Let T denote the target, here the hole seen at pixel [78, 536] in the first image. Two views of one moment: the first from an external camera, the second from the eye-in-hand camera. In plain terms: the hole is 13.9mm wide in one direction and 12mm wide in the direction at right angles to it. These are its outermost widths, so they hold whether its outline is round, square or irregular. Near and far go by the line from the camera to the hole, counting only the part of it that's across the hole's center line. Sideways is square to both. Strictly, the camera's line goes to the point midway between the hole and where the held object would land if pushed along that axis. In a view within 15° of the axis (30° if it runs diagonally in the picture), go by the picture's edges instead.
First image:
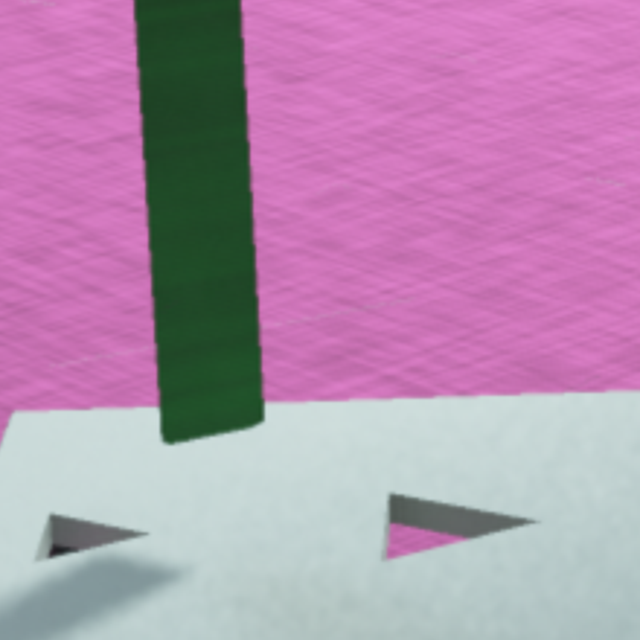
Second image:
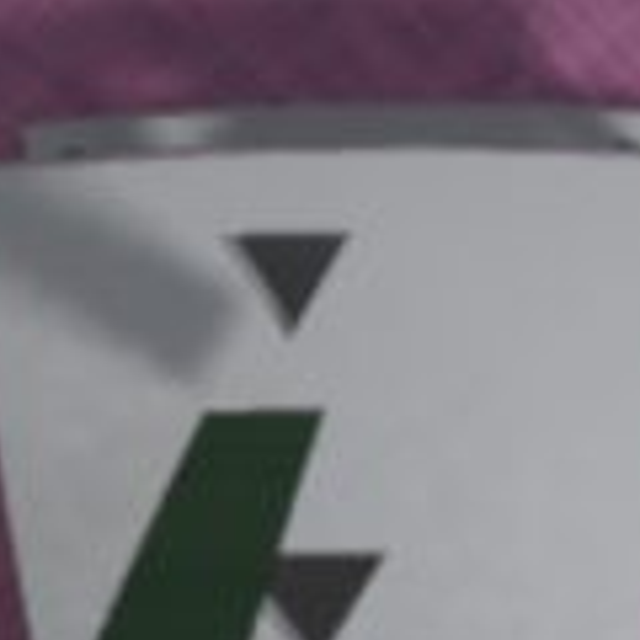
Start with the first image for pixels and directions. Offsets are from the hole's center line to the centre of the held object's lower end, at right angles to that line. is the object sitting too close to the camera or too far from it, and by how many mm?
too close to the camera, 1.9 mm
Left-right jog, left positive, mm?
13.8 mm
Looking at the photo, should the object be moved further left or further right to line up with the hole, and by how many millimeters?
Further left, 13.8 mm
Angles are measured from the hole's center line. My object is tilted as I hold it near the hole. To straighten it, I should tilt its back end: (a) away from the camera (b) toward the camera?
b
